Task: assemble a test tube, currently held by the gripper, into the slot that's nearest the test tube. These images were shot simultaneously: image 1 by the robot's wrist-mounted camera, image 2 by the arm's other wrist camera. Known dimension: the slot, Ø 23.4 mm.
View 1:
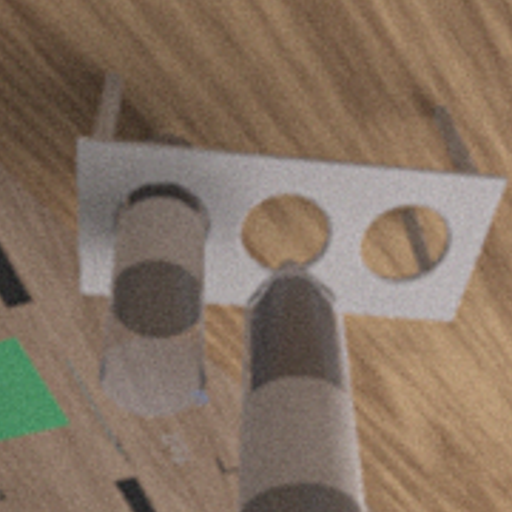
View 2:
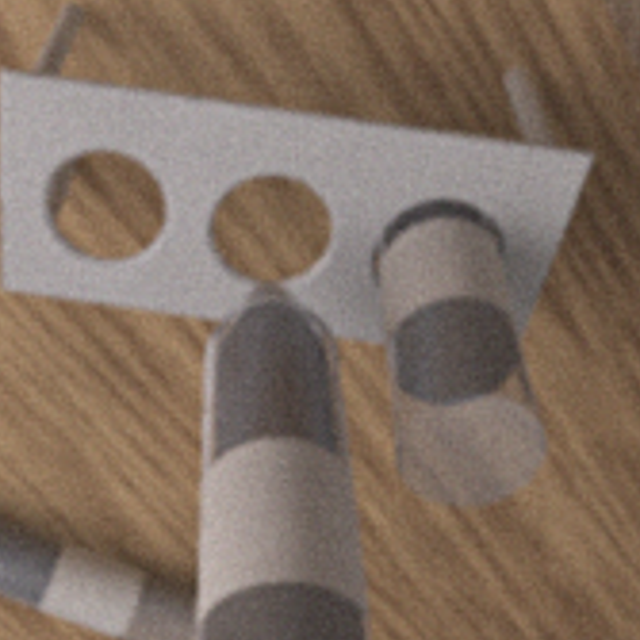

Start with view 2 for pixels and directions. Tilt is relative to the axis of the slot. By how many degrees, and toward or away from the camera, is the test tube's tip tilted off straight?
1.6 degrees, toward the camera.
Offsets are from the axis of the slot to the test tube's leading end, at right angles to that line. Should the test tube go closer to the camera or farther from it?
Closer
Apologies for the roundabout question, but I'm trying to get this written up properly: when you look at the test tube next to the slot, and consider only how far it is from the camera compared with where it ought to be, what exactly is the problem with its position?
It's too far from the camera
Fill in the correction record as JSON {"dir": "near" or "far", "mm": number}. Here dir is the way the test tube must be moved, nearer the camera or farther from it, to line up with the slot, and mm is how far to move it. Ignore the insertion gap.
{"dir": "near", "mm": 2}
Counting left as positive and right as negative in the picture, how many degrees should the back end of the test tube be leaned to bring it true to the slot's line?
3.1°
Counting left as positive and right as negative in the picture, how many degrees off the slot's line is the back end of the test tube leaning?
-3.1°
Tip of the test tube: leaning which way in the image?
Left
